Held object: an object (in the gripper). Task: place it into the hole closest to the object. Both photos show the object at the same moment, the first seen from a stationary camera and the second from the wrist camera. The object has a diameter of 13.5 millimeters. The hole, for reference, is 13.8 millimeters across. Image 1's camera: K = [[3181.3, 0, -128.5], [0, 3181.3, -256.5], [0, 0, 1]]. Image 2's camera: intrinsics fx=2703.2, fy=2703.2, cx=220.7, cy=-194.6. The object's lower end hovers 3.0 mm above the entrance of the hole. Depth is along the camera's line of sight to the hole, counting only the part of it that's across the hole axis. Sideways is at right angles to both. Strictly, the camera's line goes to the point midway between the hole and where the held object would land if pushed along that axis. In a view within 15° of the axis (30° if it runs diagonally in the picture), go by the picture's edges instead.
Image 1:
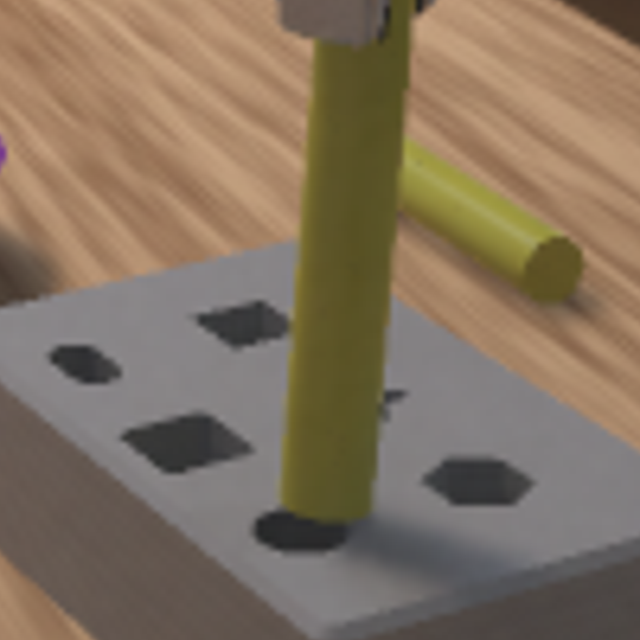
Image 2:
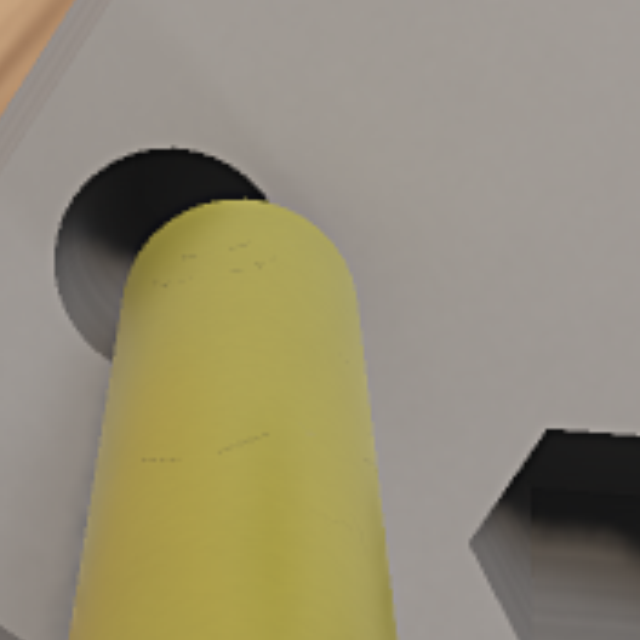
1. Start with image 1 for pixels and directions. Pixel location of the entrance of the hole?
[300, 530]
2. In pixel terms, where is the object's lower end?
[326, 501]
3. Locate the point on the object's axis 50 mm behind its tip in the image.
[352, 164]
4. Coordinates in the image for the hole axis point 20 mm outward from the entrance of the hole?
[300, 400]
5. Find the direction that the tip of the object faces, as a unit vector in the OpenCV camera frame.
[-0.05, 0.98, 0.18]
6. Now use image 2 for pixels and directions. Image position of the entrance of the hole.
[171, 264]
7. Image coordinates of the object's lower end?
[239, 314]
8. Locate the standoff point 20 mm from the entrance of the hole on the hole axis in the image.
[121, 367]
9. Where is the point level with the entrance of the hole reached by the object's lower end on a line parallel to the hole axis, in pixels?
[245, 299]
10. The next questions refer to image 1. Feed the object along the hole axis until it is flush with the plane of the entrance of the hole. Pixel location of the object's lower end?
[326, 521]
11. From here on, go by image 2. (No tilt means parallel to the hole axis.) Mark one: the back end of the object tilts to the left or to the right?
right
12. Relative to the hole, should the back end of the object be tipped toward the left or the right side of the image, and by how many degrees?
Toward the left side, 6 degrees
